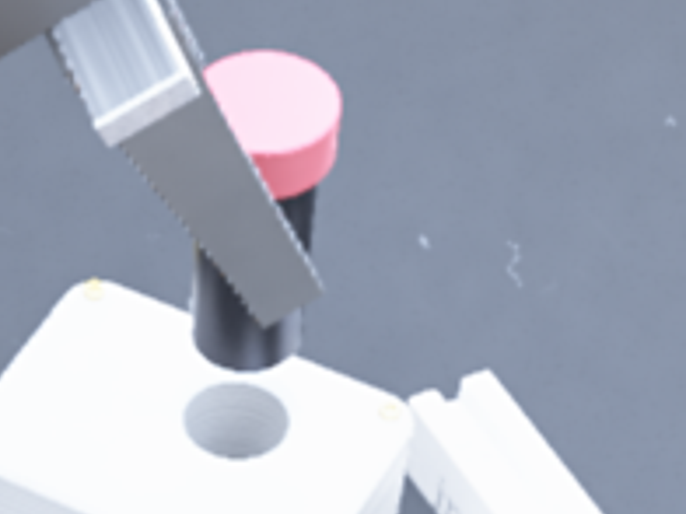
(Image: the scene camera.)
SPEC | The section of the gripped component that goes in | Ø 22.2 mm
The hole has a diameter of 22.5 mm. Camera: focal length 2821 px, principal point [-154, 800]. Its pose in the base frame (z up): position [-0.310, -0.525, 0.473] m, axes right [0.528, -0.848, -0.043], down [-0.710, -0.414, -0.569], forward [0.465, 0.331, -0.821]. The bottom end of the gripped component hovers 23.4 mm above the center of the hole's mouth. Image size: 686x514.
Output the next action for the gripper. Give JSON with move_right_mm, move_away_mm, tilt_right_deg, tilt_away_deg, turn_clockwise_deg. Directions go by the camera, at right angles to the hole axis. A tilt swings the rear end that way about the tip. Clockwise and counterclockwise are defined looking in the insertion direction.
{"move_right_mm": -0.1, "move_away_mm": 0.0, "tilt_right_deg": 1, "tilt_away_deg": 0, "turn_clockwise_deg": 0}
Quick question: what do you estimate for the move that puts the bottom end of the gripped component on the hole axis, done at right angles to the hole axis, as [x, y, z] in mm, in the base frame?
[-0.1, 0.1, 0.0]
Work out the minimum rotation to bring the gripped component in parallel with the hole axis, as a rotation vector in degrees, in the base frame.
[1, 0, 0]
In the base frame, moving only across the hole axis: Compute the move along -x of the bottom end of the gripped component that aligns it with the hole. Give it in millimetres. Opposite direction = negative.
0.1
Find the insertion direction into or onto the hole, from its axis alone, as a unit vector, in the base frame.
[0.00, 0.00, -1.00]
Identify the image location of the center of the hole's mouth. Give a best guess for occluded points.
[236, 413]
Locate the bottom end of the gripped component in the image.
[245, 333]
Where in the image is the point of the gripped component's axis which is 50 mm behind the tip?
[260, 143]
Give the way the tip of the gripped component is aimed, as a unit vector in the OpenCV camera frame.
[0.06, 0.57, 0.82]
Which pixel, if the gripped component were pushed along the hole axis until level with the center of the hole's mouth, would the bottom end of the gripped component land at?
[237, 413]
